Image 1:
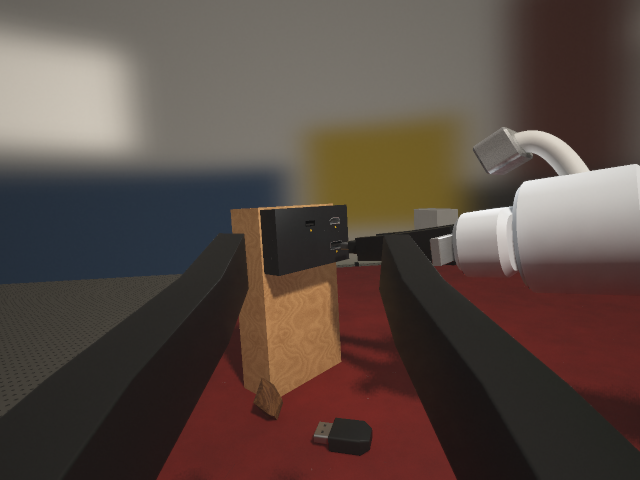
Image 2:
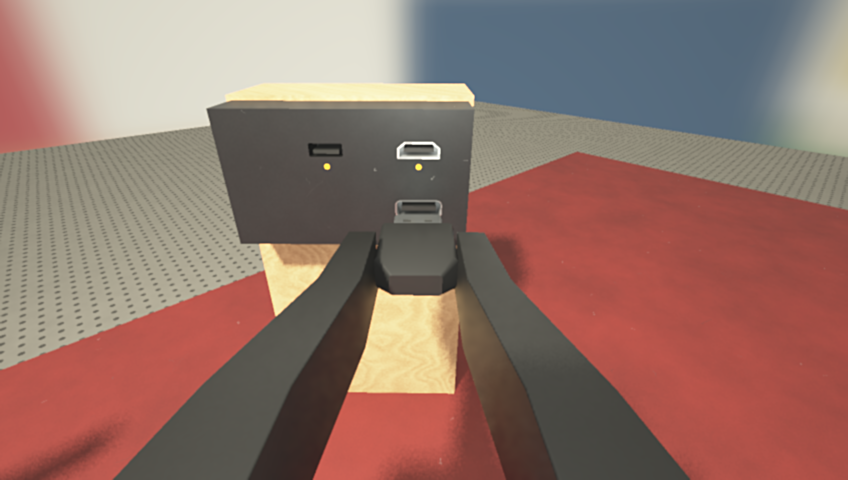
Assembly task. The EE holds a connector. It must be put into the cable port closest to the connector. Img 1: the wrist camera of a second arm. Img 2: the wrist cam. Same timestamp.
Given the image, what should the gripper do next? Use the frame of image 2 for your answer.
It's lined up and straight, so push it straight in.
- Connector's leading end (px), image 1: [345, 245]
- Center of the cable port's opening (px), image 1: [336, 245]
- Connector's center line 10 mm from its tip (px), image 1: [354, 245]
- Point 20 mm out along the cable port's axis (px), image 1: [352, 245]
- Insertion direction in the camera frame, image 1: [-0.73, -0.02, 0.68]
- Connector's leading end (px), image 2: [417, 222]
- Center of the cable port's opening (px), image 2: [418, 209]
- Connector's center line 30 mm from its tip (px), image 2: [416, 266]
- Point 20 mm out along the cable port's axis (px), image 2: [417, 232]
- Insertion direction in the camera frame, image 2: [0.01, -0.47, 0.88]
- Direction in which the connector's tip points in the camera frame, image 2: [0.01, -0.47, 0.88]
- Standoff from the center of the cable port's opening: 11.9 mm
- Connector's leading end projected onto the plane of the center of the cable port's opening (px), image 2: [418, 208]
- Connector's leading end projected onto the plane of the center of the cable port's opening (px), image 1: [336, 244]

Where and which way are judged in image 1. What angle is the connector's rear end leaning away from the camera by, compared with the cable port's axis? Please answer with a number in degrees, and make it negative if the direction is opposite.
0
